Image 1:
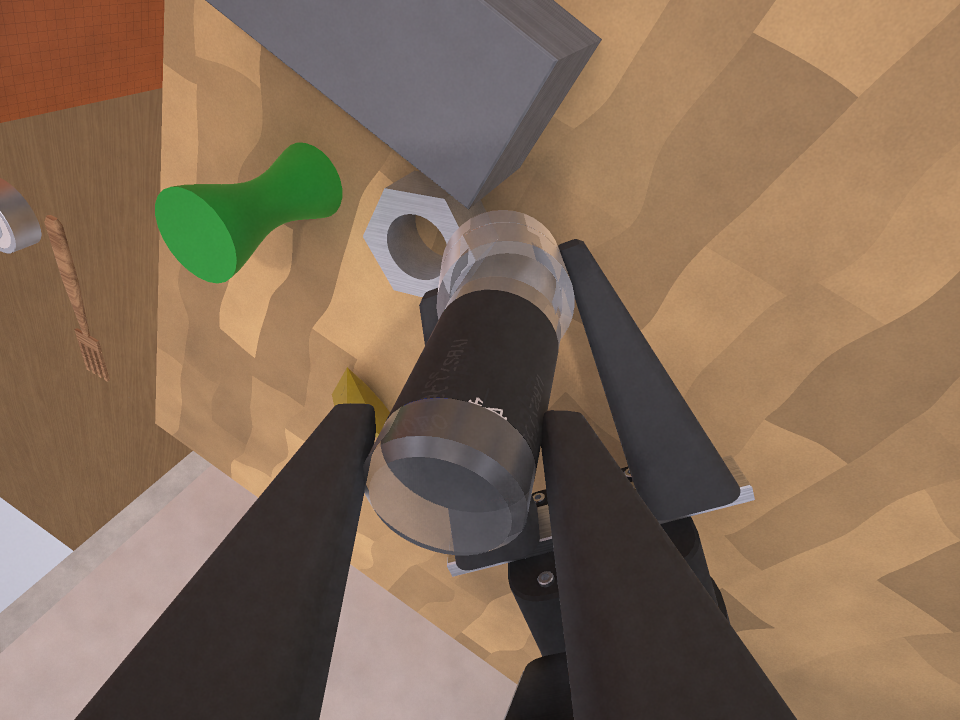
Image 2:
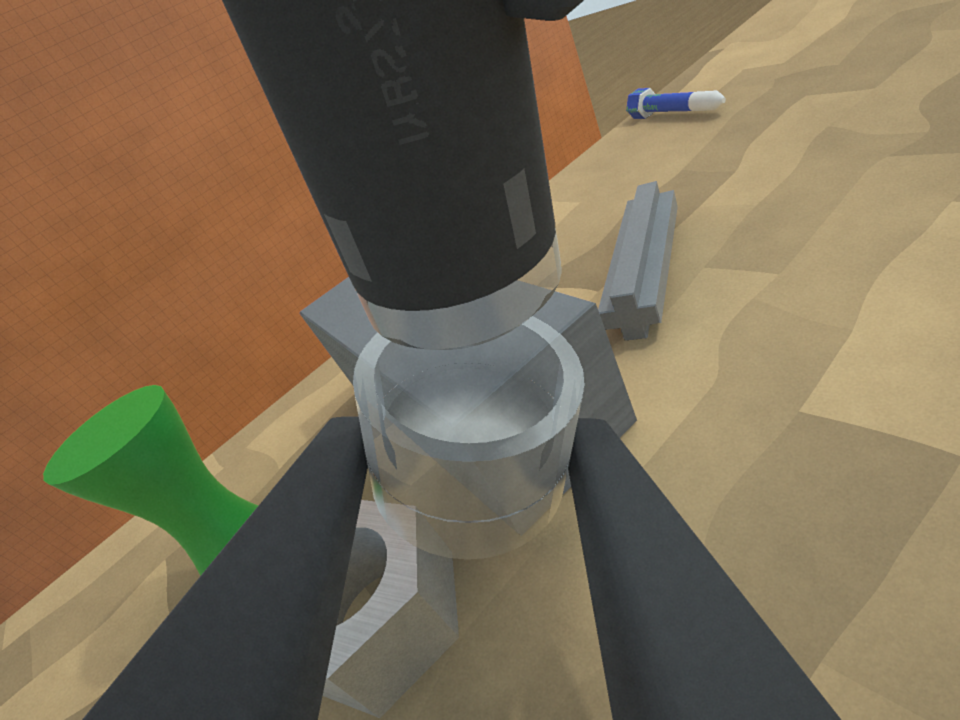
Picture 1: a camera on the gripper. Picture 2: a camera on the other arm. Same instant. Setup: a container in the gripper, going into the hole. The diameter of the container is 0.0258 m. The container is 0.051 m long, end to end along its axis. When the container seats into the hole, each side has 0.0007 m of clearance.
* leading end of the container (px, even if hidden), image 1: x=503, y=324
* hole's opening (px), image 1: x=505, y=307
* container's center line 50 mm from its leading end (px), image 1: x=440, y=505
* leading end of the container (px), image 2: x=465, y=294
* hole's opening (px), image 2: x=469, y=369
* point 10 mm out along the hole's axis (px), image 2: x=469, y=314
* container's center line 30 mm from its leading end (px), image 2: x=391, y=46
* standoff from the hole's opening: 11.8 mm
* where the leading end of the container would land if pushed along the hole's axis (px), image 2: x=465, y=361
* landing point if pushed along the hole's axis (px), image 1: x=500, y=301

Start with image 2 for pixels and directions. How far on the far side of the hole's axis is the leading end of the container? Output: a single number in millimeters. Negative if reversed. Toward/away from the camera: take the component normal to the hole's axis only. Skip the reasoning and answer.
1.9

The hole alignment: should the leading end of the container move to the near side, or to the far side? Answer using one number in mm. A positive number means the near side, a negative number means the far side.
1.9

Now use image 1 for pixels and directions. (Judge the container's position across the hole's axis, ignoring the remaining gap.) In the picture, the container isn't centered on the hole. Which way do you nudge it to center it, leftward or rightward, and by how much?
Rightward, 1.0 mm
